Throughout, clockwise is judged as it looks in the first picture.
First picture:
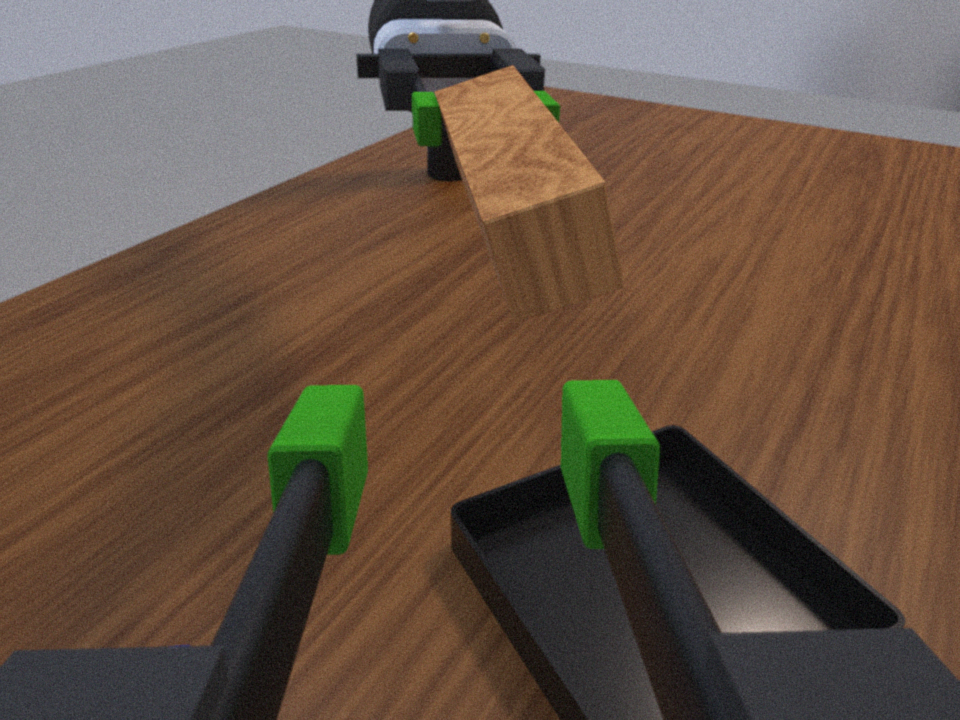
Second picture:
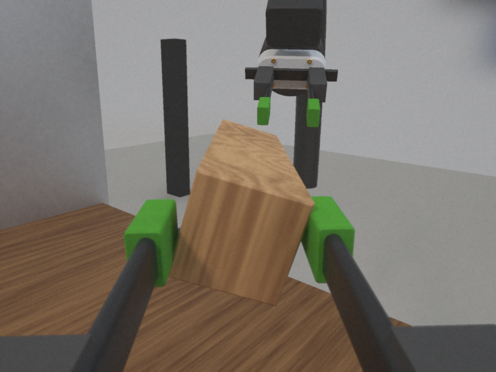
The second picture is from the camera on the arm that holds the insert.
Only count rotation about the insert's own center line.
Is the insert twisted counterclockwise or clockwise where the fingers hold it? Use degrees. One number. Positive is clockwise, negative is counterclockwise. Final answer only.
-18

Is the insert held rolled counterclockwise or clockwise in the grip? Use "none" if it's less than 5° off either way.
counterclockwise
